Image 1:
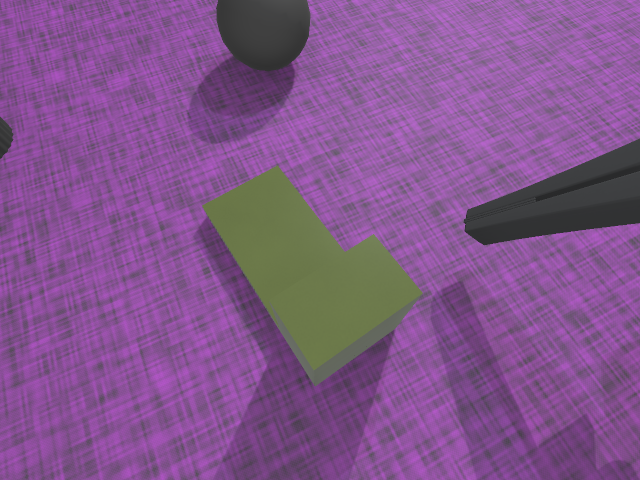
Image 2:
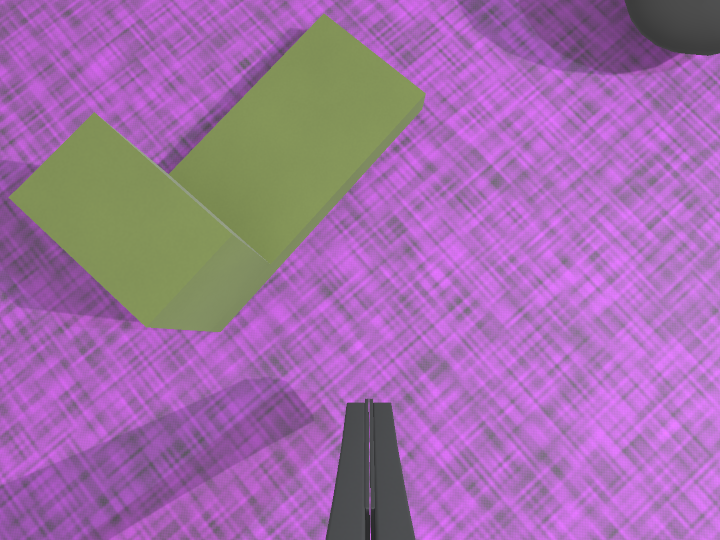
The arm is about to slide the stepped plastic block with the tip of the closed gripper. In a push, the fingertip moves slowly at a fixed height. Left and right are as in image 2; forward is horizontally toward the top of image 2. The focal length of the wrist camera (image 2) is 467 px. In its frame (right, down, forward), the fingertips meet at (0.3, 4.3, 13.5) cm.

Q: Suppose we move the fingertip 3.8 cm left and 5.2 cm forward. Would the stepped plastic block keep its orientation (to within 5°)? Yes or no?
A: Yes

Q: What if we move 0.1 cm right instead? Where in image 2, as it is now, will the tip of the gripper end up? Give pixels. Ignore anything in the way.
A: (371, 418)

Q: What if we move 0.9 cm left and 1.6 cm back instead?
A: (339, 475)
